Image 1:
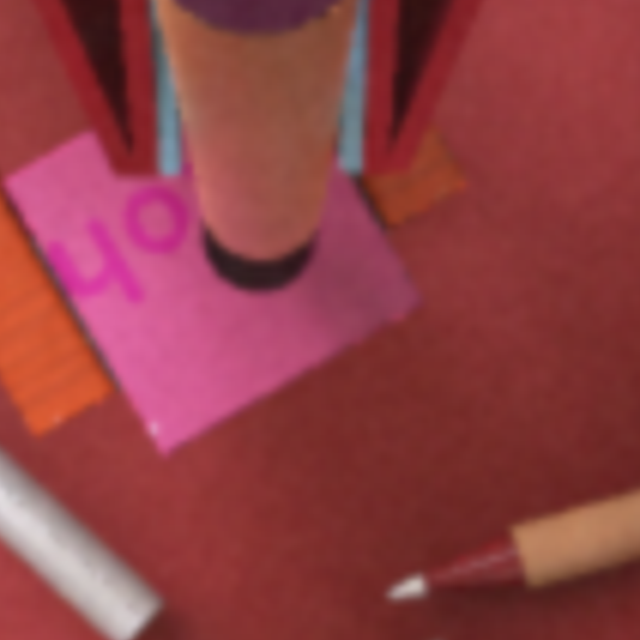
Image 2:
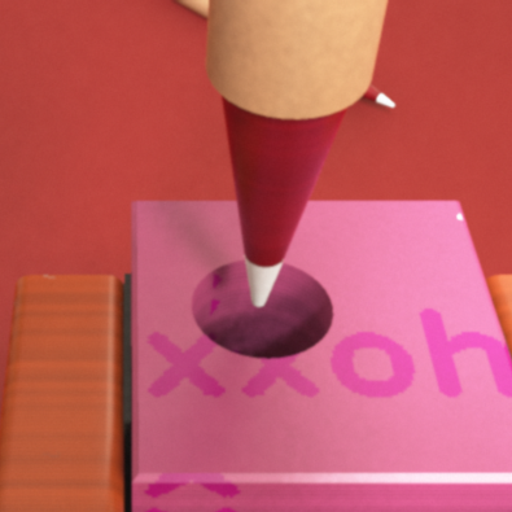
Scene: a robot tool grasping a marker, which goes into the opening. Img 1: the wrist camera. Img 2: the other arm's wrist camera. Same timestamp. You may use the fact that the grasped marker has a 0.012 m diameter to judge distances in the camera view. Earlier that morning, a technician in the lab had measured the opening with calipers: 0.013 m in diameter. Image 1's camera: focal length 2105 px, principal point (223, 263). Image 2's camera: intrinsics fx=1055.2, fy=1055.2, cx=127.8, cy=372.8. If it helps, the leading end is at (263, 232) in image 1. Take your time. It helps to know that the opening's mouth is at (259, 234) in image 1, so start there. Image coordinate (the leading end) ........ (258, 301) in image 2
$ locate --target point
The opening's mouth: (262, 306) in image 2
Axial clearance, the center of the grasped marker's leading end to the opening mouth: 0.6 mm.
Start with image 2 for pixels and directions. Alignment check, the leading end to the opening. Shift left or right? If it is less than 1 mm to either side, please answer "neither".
neither
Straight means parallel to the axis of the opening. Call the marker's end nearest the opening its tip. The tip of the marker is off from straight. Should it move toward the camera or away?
toward
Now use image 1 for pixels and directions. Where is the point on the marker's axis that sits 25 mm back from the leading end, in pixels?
(262, 199)
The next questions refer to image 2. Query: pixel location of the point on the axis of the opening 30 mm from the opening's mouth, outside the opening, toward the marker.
(302, 2)
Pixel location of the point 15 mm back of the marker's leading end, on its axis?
(274, 177)
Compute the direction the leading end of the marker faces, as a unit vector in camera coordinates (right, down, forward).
[0.01, 0.61, 0.79]
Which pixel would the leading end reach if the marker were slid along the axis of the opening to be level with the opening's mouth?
(257, 306)
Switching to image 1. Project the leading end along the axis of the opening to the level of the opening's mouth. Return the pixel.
(262, 232)
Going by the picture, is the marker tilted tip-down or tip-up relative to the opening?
tip-down
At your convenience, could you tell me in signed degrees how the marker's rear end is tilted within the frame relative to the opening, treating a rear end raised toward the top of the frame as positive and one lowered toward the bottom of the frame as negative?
+4°
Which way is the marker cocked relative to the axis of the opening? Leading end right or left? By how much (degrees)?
2° right
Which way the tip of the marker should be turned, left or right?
It should be turned to the left.
